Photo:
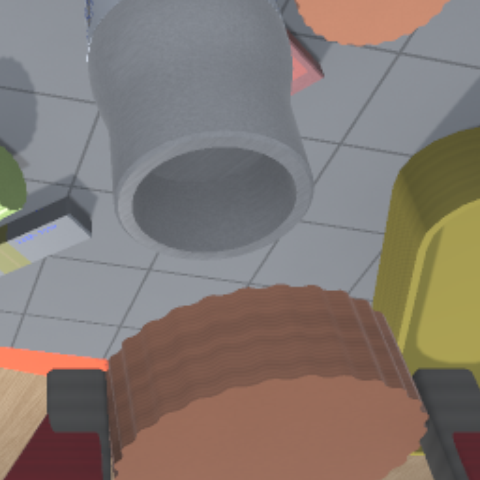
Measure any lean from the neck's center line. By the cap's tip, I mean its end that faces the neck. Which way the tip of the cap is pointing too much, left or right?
It points too much to the left.
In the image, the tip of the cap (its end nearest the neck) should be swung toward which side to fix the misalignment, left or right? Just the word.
right
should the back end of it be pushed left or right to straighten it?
left
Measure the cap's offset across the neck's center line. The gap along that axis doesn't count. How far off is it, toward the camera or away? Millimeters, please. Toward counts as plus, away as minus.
+1.0 mm
